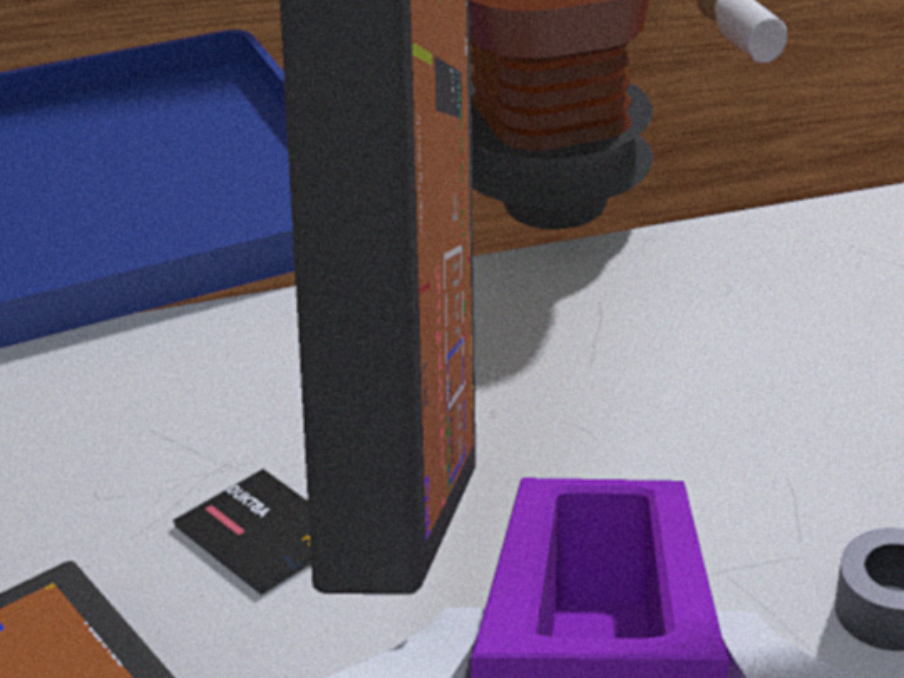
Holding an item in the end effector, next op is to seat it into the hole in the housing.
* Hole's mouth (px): (602, 547)
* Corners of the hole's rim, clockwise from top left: (557, 486), (648, 487), (667, 635), (534, 634)
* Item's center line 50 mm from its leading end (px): (396, 139)
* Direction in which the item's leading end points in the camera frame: [-0.03, 0.95, 0.30]
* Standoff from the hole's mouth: 1.4 mm
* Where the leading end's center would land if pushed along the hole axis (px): (408, 529)
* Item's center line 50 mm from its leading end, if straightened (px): (396, 139)

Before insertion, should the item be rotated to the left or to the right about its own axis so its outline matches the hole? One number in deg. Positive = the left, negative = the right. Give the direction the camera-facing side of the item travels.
0

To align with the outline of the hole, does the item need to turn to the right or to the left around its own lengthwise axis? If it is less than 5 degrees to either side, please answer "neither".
neither

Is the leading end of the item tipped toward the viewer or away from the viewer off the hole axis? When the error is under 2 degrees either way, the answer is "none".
none

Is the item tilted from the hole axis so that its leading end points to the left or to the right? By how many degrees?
0 degrees

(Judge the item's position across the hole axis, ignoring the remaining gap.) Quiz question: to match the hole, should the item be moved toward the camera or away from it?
Toward it

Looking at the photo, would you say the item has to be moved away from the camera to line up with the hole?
No
